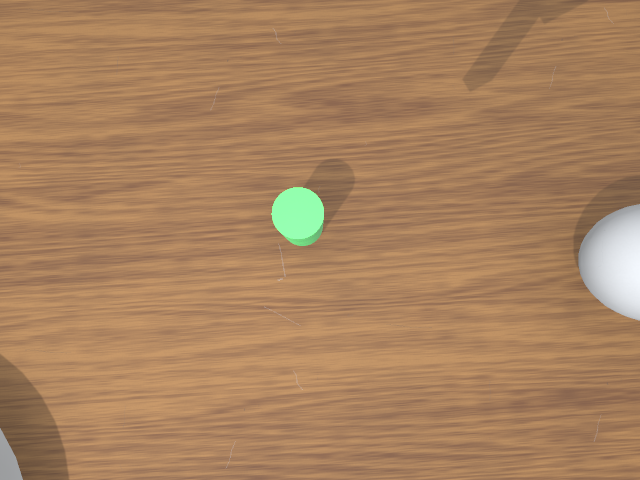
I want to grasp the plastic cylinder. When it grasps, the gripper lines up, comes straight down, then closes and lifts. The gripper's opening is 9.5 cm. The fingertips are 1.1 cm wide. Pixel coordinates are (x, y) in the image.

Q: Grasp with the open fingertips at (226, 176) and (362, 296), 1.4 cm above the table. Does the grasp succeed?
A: Yes
